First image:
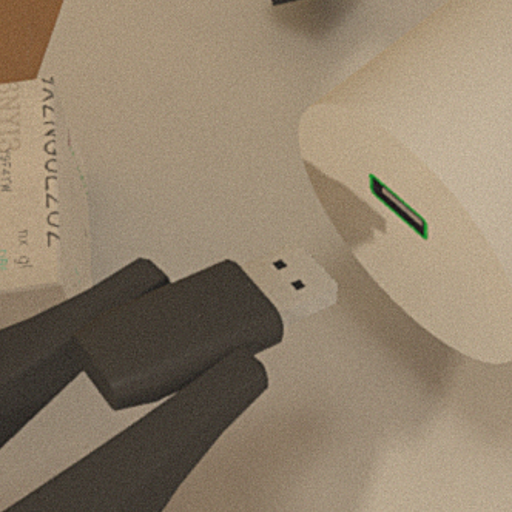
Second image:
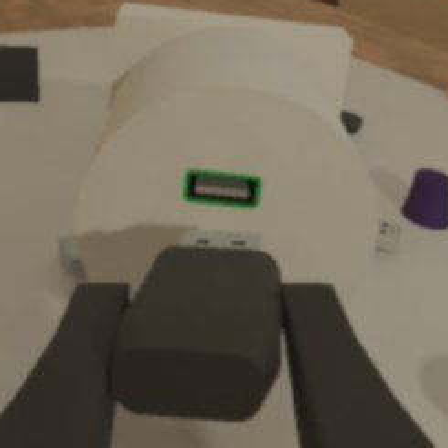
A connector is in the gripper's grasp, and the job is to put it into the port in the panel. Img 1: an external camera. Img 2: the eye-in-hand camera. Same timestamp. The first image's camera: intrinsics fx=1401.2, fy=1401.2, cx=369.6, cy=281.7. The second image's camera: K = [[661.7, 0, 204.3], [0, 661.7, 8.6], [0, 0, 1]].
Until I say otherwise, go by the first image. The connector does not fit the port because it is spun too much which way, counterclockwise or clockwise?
counterclockwise
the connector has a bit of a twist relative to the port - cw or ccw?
ccw
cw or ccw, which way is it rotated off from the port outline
ccw
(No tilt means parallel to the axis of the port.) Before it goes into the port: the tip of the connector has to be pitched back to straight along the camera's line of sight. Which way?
Toward the lens
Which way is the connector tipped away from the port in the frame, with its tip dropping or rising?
dropping
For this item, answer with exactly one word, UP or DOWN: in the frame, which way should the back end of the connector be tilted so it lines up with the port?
DOWN
